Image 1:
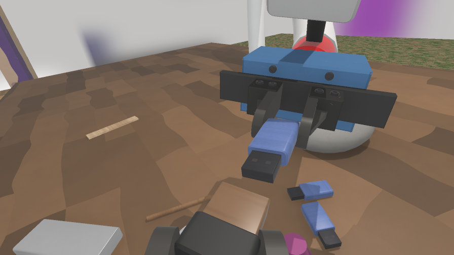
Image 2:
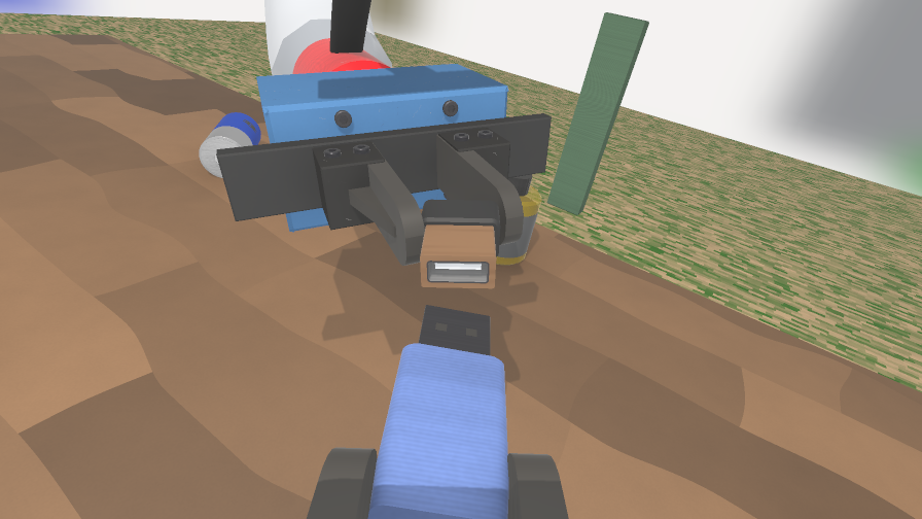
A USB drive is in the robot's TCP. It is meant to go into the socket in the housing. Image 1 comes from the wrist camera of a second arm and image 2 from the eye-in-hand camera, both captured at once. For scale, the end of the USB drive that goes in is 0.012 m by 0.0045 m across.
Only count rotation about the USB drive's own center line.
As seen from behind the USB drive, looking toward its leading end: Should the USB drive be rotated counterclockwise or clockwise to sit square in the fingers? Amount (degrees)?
counterclockwise, 7.8 degrees

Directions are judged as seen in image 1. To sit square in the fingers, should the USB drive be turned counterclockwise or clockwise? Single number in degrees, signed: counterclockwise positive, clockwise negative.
-7.8

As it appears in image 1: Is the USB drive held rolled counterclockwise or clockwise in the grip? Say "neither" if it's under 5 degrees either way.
counterclockwise
